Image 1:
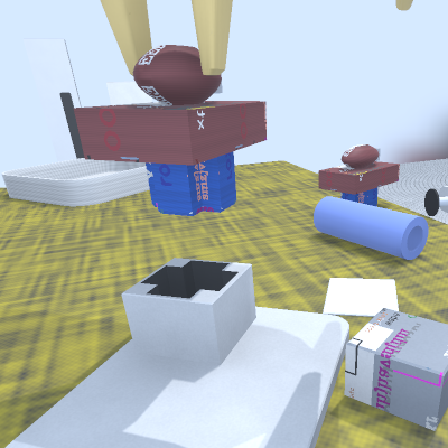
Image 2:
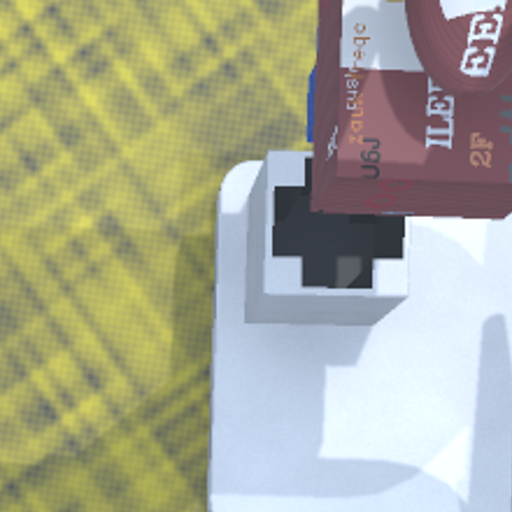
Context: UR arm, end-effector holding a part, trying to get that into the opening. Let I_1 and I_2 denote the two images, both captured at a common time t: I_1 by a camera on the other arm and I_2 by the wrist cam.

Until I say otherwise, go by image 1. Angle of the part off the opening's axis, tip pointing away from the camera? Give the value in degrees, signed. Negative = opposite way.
1
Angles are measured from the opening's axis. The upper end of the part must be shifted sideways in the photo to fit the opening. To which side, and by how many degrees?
Left, 2°
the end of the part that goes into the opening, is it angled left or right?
left
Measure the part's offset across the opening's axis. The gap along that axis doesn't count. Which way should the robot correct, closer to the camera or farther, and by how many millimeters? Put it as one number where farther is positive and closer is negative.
-11 mm
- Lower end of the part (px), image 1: [195, 205]
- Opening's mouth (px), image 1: [190, 277]
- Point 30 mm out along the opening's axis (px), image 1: [176, 193]
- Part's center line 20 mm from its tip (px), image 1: [188, 146]
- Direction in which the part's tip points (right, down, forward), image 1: [0.00, 0.88, 0.47]
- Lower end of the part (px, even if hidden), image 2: [370, 115]
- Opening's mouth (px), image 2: [338, 222]
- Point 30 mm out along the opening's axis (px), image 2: [386, 158]
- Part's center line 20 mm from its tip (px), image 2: [413, 53]
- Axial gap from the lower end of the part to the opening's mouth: 23 mm
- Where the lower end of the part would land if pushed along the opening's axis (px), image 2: [335, 169]
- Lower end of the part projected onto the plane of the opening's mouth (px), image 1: [203, 264]
